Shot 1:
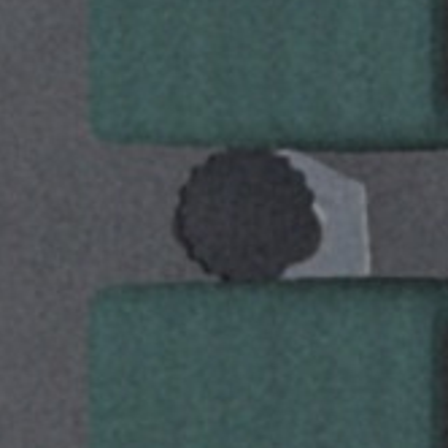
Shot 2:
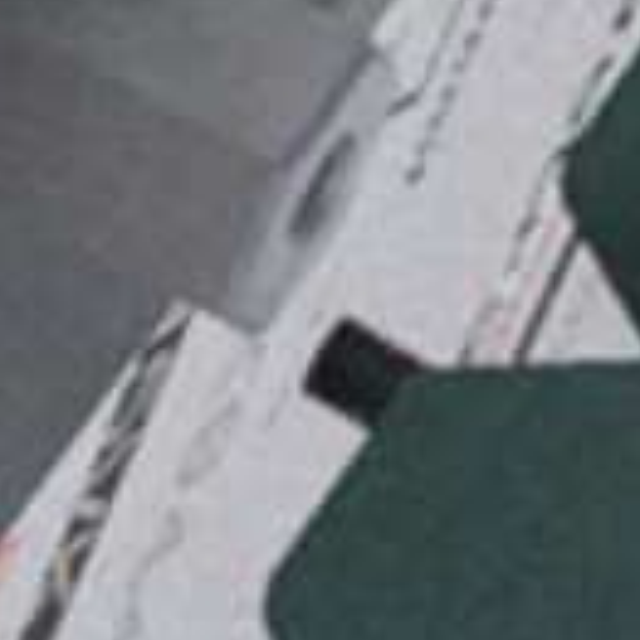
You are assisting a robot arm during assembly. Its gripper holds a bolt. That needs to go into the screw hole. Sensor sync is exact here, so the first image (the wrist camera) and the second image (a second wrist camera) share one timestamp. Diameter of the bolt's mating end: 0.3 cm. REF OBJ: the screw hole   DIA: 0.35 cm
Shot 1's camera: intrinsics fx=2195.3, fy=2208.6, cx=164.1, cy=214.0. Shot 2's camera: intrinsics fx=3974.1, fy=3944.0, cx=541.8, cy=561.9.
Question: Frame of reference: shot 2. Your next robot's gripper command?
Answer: Tilt the bolt's tail end 2° up in the image, pivoting on its tip. Move the bolt 4 mm up in the image and 5 mm toward the camera. Then guide it straight in.
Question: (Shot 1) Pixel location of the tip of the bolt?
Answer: [195, 228]
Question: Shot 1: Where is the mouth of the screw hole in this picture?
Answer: [295, 234]
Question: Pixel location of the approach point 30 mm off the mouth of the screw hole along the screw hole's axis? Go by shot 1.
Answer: [436, 240]
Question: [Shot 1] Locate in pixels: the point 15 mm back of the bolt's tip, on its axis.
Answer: [244, 215]
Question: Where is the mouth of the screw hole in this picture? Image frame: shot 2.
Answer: [320, 196]
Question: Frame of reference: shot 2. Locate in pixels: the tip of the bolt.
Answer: [324, 353]
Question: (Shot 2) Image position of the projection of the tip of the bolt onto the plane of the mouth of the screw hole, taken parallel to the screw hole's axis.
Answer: [286, 333]
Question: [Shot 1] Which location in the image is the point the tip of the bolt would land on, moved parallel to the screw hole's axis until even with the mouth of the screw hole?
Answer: [191, 228]
